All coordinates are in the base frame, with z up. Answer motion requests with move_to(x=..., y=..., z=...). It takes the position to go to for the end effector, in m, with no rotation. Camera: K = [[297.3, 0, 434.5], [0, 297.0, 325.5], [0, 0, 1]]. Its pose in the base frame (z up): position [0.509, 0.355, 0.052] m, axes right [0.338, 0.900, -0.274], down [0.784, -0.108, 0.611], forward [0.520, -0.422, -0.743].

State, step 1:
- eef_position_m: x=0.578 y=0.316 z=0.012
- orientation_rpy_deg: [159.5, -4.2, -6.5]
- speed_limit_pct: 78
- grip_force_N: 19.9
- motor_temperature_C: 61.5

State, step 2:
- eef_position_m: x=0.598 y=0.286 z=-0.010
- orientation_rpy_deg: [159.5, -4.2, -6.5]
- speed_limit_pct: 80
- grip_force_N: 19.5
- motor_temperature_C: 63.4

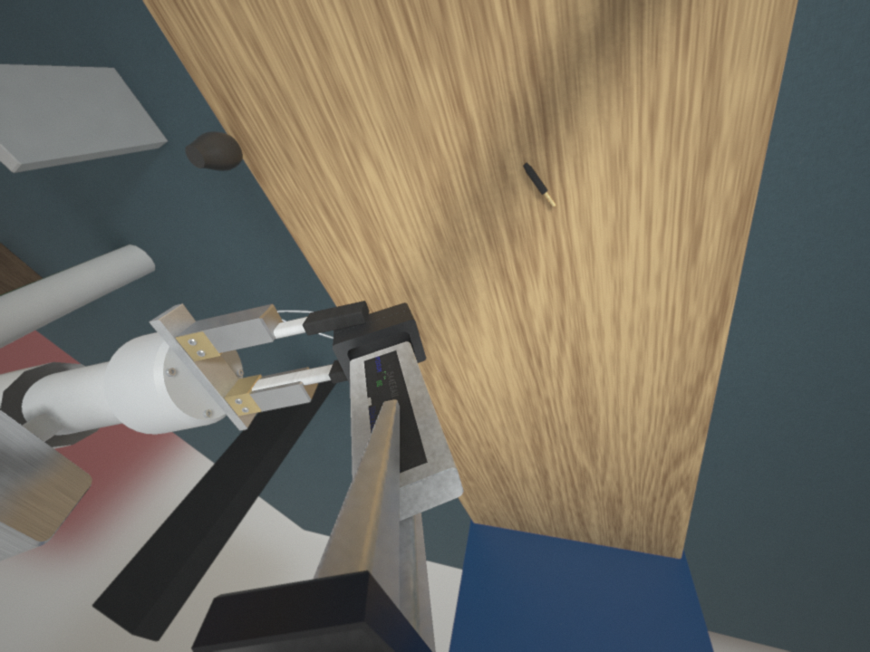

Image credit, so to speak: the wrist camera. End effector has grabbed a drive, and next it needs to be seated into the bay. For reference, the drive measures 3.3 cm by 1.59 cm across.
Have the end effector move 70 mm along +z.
move_to(x=0.598, y=0.286, z=0.060)

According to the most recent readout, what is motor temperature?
63.4 C

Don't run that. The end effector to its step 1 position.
move_to(x=0.578, y=0.316, z=0.012)

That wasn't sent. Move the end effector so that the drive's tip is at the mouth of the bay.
move_to(x=0.598, y=0.281, z=-0.017)
